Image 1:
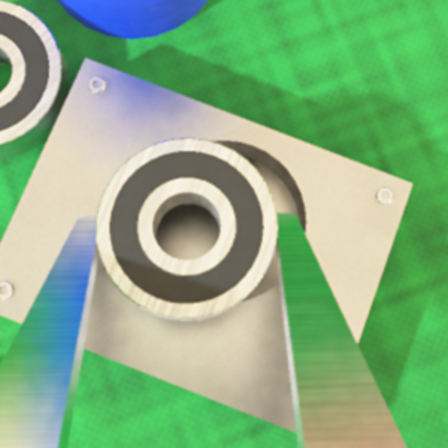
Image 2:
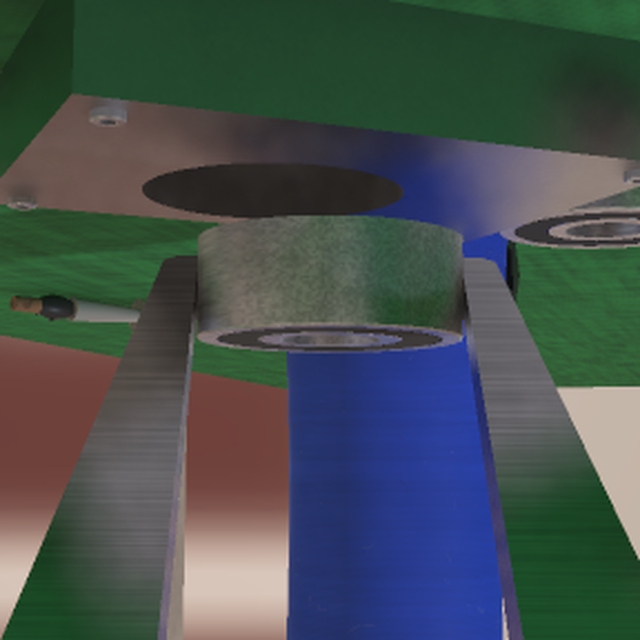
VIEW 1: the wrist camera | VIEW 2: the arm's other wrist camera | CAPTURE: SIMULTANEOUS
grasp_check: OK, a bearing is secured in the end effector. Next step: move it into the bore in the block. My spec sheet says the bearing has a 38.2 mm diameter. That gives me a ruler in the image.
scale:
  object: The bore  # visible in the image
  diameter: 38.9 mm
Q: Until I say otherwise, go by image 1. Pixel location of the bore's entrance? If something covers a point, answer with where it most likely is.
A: (224, 220)

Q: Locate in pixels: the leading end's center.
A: (188, 235)

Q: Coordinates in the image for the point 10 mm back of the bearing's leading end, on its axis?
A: (187, 228)

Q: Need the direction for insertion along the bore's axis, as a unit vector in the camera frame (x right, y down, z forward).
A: [-0.05, 0.23, 0.97]

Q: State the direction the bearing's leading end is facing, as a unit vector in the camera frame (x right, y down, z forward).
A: [-0.05, 0.23, 0.97]

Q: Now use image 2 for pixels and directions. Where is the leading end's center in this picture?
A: (330, 240)

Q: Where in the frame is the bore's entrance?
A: (273, 193)

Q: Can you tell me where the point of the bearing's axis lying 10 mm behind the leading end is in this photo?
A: (329, 309)

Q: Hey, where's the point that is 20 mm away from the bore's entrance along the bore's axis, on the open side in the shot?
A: (272, 327)

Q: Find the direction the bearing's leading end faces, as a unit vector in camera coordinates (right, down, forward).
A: [0.01, -0.99, 0.12]

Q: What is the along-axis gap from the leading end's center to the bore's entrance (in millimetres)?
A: 8

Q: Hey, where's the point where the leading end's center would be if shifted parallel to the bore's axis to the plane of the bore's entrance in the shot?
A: (330, 187)

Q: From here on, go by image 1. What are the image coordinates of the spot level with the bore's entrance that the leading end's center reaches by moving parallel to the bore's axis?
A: (189, 239)

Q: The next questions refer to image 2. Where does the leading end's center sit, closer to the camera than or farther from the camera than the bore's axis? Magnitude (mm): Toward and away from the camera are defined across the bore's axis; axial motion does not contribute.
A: 5 mm closer

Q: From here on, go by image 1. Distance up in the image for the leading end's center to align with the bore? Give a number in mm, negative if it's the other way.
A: 5

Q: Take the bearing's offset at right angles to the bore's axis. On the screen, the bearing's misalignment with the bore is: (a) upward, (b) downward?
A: (b) downward
